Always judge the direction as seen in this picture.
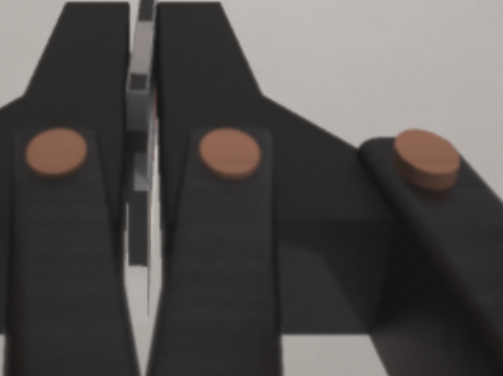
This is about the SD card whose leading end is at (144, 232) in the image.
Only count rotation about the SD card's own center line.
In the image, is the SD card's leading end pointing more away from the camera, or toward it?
away

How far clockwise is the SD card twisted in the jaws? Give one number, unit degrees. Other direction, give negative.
4

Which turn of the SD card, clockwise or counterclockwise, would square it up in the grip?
counterclockwise
